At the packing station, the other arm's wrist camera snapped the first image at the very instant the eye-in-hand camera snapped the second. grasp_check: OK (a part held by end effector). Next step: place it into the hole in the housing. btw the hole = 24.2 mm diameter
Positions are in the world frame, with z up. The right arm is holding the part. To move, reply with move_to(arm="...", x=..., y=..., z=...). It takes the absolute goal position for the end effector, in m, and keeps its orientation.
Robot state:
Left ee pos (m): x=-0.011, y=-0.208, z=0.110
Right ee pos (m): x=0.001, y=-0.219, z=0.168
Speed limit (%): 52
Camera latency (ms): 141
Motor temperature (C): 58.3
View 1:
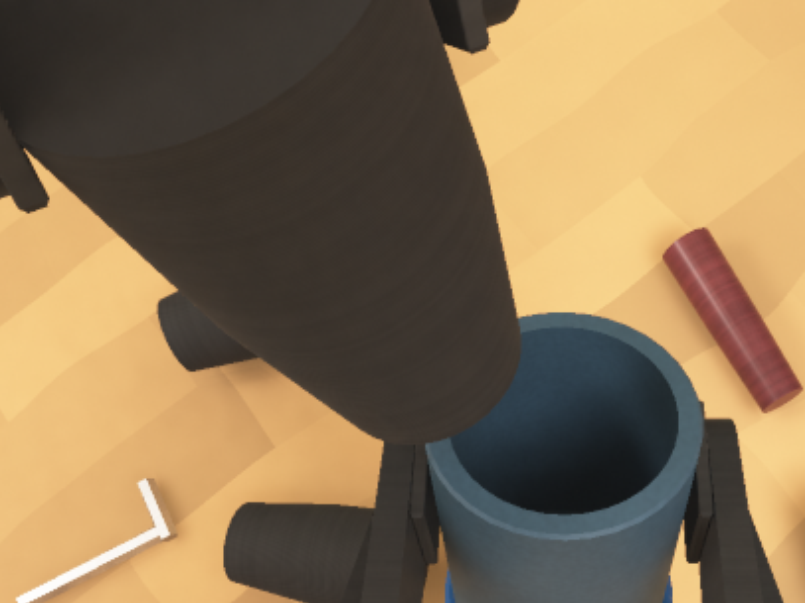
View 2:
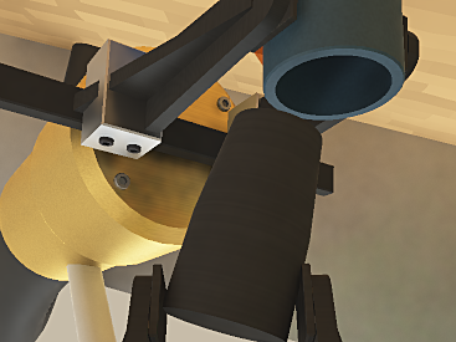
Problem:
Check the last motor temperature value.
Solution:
58.3 C
